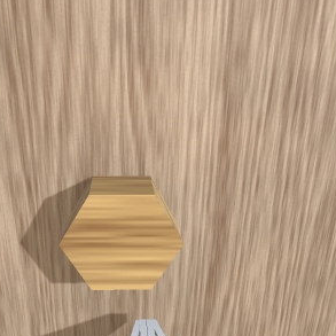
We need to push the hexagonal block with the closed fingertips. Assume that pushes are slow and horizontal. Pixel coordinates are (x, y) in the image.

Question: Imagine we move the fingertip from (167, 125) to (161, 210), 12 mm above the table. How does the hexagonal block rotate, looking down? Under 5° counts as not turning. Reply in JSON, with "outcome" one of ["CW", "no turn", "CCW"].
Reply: {"outcome": "CW"}
